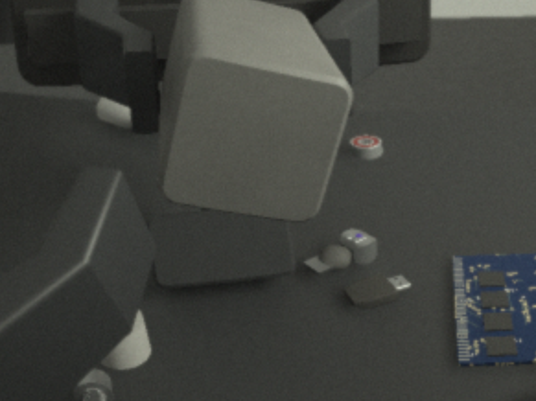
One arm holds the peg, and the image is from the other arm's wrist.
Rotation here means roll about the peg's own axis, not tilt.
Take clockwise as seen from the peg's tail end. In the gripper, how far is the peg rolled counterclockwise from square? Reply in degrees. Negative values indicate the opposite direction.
17

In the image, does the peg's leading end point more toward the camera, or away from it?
toward
